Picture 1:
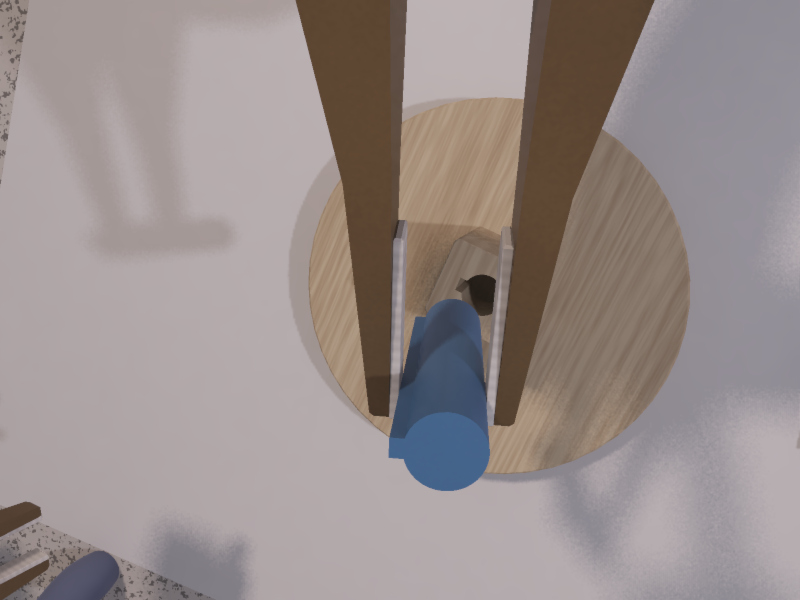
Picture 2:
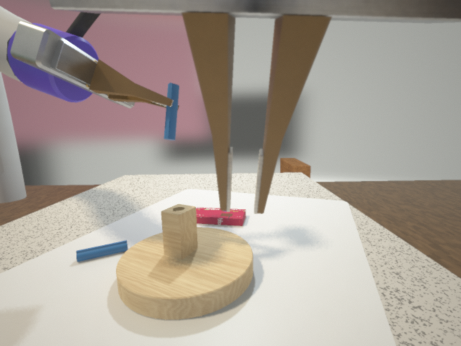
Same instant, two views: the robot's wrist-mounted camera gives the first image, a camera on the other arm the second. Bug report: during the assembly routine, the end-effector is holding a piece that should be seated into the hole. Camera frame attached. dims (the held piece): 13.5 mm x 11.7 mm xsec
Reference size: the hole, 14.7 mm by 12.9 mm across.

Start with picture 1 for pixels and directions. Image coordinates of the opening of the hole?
[482, 295]

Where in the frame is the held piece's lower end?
[452, 325]

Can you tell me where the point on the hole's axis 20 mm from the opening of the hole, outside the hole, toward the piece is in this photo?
[472, 307]

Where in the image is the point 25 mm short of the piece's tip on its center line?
[450, 369]

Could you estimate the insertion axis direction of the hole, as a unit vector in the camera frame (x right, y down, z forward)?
[0.23, -0.17, 0.96]

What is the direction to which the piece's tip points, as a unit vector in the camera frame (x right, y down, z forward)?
[0.07, -0.27, 0.96]

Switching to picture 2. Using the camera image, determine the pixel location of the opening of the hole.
[178, 208]

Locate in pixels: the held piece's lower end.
[169, 139]

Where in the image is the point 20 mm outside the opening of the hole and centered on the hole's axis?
[177, 190]

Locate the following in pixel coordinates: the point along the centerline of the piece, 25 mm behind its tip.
[171, 115]

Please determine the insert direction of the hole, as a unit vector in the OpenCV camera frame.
[0.02, 0.98, 0.18]

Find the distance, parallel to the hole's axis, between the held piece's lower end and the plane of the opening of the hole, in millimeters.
74.2 mm

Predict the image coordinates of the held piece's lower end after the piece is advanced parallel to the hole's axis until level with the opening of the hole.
[174, 207]

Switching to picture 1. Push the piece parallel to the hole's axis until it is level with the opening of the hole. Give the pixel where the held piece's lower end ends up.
[493, 275]

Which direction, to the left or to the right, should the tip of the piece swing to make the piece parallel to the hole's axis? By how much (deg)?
9 deg right

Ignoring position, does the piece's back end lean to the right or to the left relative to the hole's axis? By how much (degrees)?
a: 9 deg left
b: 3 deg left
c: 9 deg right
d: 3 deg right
c

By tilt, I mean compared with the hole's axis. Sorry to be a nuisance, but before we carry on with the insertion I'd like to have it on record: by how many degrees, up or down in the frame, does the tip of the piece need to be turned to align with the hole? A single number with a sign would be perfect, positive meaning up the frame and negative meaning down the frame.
-5°

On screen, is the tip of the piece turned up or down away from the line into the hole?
up

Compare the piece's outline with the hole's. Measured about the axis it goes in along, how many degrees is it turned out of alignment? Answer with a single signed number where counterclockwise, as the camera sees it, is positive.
+20 degrees

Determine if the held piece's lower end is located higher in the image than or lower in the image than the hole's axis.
Higher

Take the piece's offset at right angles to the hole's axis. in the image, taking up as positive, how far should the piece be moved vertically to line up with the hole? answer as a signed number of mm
-6.3 mm

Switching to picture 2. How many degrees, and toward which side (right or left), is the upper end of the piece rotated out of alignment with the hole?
8° to the right

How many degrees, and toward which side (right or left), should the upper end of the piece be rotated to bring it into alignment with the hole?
8° to the left
